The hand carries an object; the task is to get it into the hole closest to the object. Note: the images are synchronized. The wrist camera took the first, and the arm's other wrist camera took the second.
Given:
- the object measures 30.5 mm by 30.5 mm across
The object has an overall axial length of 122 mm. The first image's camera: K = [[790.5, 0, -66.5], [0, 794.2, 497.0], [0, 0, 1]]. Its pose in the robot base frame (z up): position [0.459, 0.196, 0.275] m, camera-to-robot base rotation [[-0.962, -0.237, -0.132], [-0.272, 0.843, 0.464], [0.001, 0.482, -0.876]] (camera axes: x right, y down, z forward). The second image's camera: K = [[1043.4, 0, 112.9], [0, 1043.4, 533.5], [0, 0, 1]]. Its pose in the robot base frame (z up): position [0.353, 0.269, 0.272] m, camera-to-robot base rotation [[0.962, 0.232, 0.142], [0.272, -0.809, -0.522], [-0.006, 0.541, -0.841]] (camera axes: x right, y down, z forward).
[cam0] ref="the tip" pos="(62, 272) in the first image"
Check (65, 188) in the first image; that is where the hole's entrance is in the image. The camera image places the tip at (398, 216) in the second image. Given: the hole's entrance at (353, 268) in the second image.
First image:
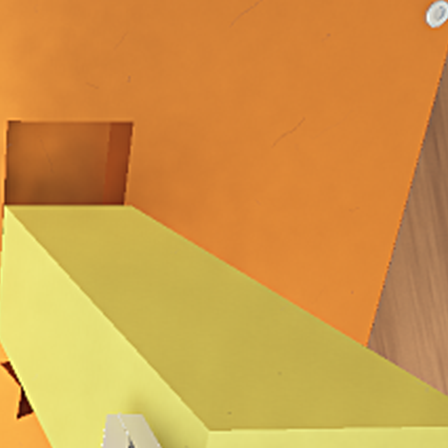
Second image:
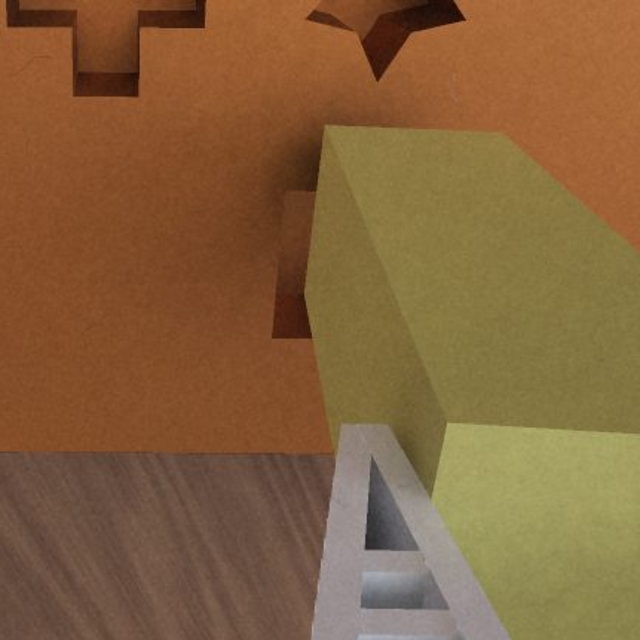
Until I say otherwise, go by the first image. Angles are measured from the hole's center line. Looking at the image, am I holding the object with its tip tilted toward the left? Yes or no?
Yes

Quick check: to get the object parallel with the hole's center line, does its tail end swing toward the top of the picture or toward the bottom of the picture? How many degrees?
1.3° up

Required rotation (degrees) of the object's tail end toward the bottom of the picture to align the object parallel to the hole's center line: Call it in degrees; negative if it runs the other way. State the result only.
-1.3

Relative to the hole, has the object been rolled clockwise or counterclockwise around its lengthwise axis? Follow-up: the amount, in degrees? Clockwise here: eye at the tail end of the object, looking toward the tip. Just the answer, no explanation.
1.1° clockwise

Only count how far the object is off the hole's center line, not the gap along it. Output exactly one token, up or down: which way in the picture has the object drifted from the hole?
down

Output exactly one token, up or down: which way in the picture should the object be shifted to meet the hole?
up
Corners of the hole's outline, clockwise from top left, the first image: (7, 120), (133, 121), (118, 251), (1, 251)
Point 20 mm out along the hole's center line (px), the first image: (77, 200)
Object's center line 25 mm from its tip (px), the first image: (88, 301)
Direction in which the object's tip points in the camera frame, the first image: [-0.09, -0.50, 0.86]
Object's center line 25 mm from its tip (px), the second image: (419, 257)
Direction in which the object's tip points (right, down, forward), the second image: [0.09, -0.52, 0.85]
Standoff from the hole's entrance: 20.2 mm
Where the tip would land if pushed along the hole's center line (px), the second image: (375, 187)
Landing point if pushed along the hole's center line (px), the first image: (51, 254)

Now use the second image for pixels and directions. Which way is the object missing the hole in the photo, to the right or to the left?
It's missing it to the right.

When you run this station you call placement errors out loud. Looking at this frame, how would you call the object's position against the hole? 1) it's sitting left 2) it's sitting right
2
